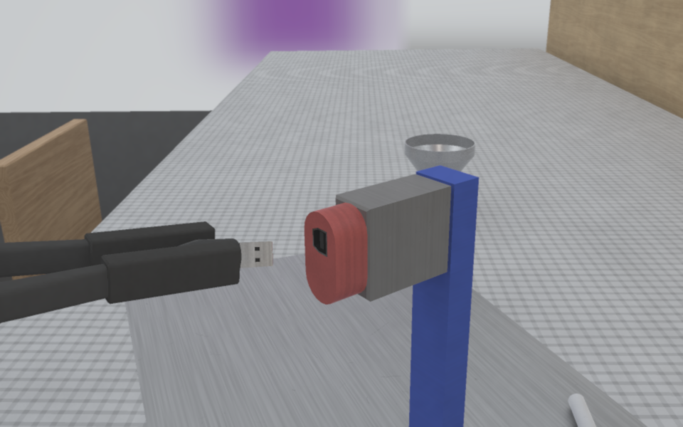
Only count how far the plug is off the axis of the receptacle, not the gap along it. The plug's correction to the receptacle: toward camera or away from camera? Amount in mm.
Away from camera, 7.8 mm.

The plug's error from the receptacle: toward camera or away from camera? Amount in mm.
Toward camera, 7.8 mm.

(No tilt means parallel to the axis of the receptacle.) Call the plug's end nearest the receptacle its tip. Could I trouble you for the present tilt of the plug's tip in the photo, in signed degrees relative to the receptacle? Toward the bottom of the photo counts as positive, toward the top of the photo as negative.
+12°

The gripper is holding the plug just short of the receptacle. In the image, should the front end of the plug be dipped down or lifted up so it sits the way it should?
up

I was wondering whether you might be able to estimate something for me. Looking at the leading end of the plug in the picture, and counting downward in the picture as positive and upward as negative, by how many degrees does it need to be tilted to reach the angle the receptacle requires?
-12°

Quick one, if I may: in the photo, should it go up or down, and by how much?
Down, 1.2 mm

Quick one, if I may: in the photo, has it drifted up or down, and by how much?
Up, 1.2 mm

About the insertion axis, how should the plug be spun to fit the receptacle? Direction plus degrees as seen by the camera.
CW 18°

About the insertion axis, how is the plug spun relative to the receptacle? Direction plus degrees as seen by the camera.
CCW 18°

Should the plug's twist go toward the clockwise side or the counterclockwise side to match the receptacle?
clockwise
